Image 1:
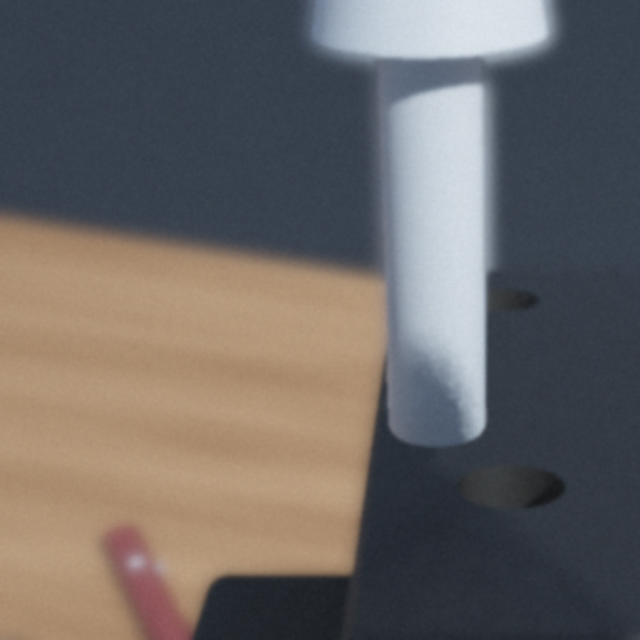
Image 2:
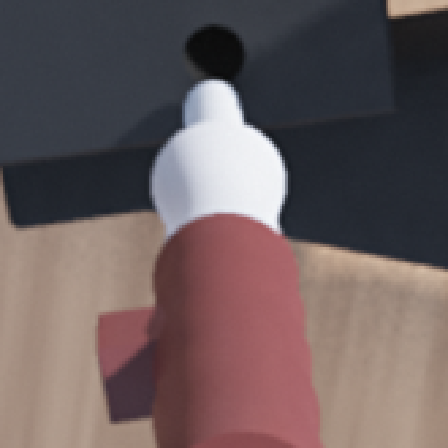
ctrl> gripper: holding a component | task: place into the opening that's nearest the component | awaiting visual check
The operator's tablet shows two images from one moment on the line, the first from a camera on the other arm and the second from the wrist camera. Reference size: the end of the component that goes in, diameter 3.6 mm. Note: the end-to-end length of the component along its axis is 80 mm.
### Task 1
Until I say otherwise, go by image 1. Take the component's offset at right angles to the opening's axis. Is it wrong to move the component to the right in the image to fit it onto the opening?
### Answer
No
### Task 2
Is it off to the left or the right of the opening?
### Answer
left
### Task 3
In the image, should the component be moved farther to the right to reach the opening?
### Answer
Yes
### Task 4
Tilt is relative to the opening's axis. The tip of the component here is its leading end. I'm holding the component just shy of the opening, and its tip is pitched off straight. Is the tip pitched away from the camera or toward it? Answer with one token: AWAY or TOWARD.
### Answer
AWAY
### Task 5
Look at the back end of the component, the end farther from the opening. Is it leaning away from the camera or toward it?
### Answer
Toward it
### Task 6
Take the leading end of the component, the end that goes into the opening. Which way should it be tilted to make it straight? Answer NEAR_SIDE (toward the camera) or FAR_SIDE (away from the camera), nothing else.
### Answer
NEAR_SIDE
